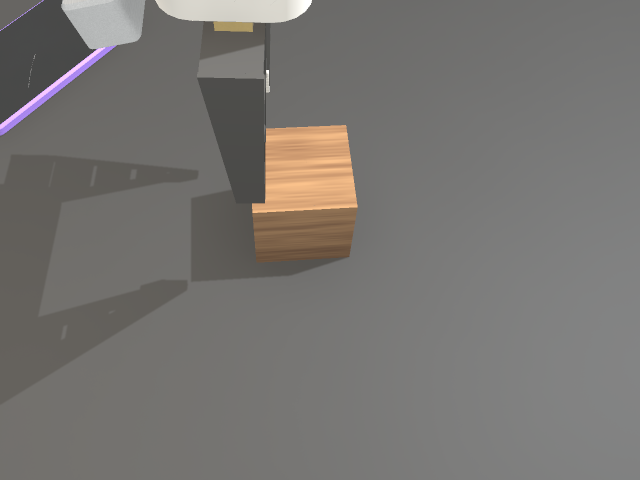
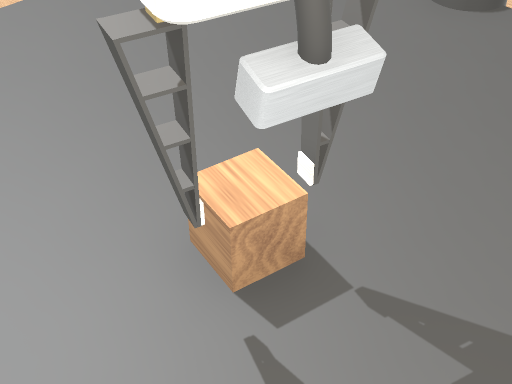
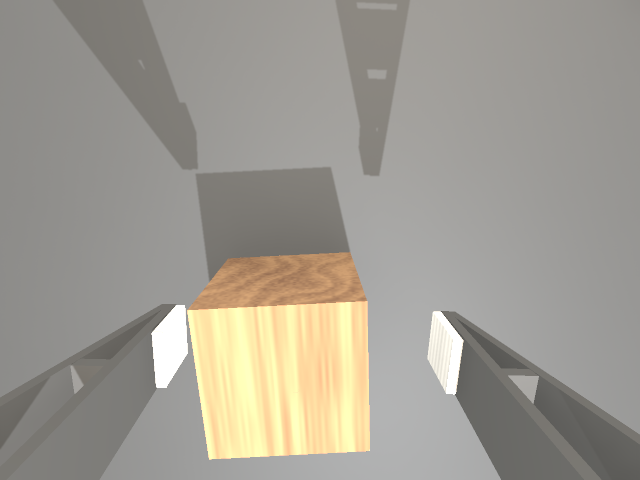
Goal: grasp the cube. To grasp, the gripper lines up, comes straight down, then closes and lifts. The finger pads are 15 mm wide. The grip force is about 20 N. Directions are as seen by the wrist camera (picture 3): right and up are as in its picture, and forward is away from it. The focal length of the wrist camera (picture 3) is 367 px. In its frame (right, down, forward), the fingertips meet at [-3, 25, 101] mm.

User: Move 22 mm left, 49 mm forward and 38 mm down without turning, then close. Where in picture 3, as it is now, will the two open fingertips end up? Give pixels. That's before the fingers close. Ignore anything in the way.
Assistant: [176, 393] and [340, 396]

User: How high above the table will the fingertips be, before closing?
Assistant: 30 mm

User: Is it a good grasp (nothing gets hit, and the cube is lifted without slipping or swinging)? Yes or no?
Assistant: No

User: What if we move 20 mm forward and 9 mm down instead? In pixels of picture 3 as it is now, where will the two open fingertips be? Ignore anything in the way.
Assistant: [209, 341] and [411, 346]

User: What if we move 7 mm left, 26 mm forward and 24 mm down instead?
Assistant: [192, 381] and [386, 386]
